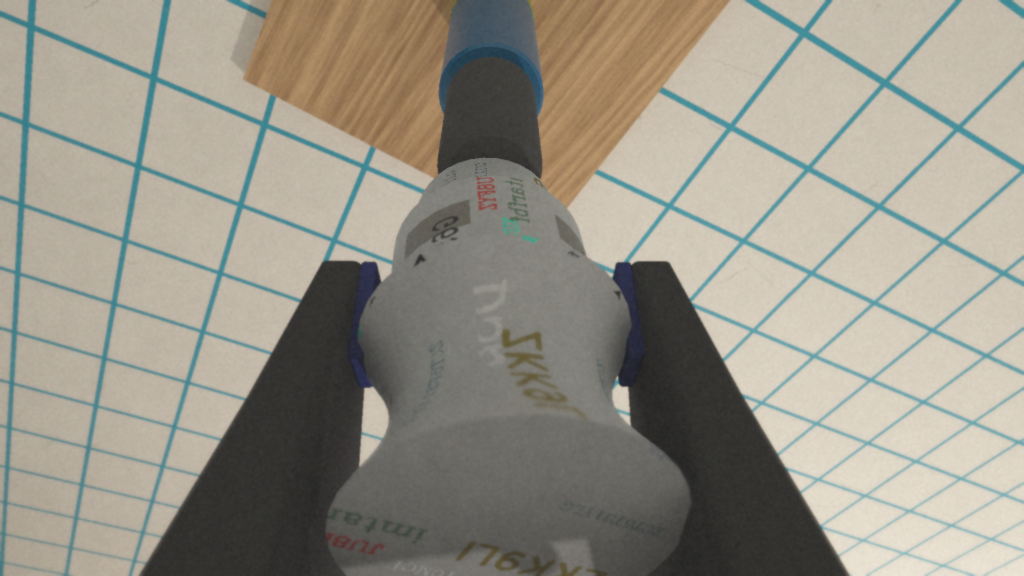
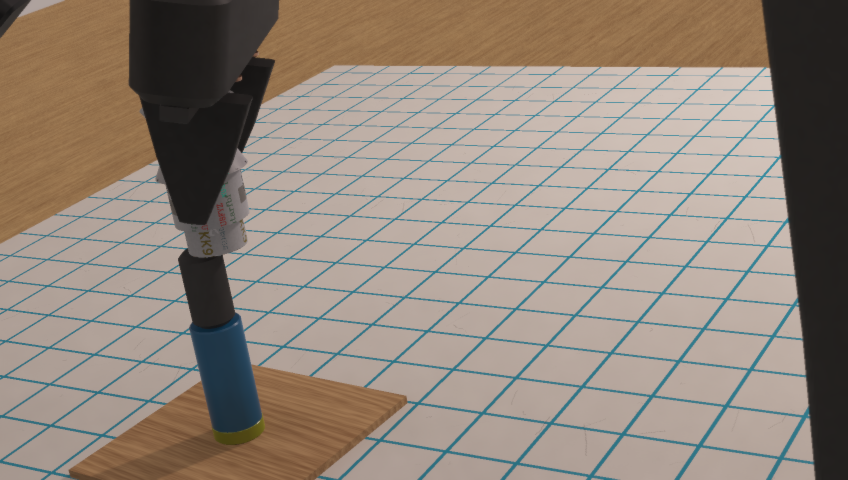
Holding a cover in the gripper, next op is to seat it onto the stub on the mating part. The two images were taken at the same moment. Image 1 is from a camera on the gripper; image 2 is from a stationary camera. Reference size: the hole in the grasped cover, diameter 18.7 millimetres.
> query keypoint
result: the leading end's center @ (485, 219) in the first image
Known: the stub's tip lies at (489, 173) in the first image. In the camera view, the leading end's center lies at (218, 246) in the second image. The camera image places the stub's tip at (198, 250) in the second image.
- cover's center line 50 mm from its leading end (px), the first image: (506, 466)
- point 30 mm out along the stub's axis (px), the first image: (487, 291)
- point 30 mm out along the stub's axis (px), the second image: (182, 178)
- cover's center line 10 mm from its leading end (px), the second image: (213, 222)
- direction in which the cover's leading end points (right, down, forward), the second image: [0.16, 0.94, 0.32]
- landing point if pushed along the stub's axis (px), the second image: (219, 248)
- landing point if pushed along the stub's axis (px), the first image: (486, 216)
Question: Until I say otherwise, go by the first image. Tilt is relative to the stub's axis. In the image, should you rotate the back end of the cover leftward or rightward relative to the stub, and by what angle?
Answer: Leftward, 3°
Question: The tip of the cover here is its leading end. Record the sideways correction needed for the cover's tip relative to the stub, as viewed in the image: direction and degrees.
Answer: Right, 3°
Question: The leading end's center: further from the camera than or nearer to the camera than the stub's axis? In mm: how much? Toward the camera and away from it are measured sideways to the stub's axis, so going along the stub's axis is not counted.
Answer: further, 8 mm
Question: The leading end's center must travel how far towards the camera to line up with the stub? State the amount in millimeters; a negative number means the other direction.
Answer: 8
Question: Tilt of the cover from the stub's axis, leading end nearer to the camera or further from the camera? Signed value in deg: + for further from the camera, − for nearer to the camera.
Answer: 1
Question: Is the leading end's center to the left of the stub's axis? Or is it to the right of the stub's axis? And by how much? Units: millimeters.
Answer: 0 mm
